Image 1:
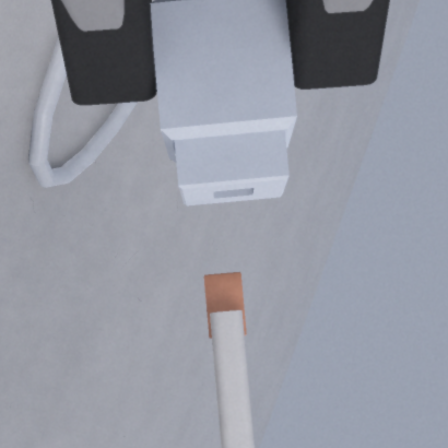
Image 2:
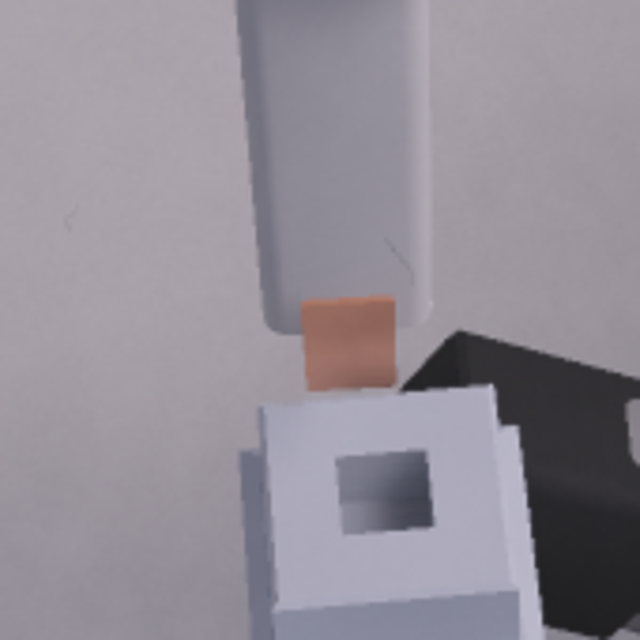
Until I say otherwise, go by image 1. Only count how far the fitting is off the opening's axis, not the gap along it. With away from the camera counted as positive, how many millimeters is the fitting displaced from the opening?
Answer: 1 mm

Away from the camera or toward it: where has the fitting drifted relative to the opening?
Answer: Away from it

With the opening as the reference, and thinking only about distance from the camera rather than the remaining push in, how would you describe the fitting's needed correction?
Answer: Closer to the camera

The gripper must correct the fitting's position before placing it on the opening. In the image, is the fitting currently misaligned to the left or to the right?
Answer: To the left
